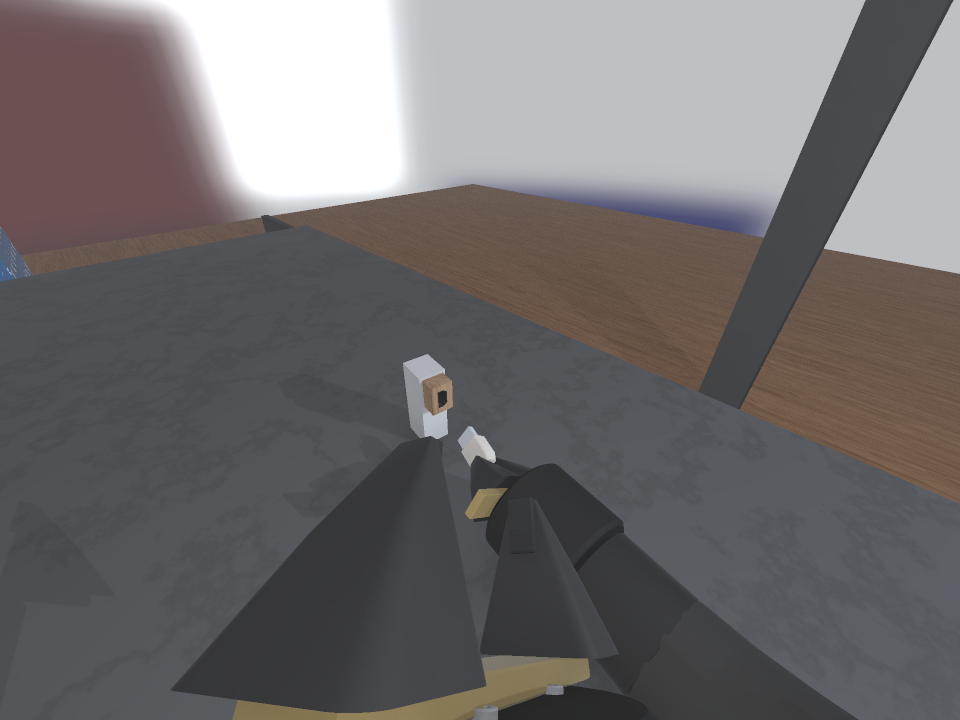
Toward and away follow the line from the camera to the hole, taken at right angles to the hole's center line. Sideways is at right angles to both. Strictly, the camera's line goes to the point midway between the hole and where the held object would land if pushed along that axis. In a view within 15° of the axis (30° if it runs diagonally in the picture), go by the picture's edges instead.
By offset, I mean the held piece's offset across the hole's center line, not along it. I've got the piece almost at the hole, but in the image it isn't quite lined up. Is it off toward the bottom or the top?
bottom
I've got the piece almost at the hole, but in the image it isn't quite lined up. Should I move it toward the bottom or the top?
top
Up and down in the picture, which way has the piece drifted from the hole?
Down
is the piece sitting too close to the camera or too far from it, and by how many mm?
too far from the camera, 12 mm
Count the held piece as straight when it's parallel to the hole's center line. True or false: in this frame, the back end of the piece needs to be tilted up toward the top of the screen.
True
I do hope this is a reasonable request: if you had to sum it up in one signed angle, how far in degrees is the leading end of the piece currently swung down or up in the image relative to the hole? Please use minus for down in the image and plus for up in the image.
+10°
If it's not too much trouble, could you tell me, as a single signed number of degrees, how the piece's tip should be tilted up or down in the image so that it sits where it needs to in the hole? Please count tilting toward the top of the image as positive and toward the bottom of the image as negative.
-10°
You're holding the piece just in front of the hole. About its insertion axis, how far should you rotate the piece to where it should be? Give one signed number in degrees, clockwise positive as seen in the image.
-36°
